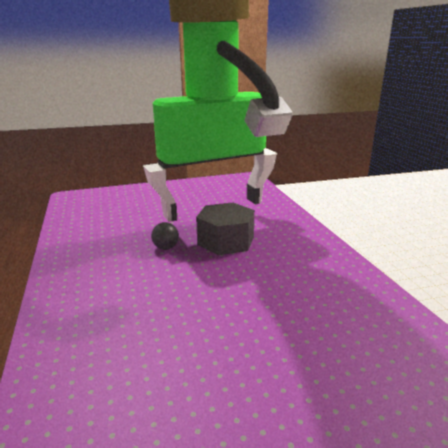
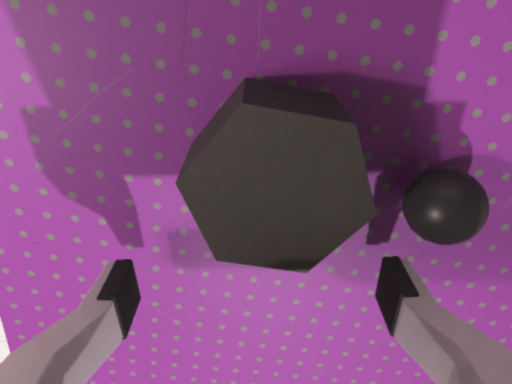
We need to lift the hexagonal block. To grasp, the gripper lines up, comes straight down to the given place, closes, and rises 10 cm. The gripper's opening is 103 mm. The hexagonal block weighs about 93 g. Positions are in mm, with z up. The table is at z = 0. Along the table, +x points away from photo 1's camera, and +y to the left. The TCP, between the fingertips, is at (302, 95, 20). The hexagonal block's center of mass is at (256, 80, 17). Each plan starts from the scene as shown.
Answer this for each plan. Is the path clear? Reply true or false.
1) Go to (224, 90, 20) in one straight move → false
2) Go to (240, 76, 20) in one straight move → false
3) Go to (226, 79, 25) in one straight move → false
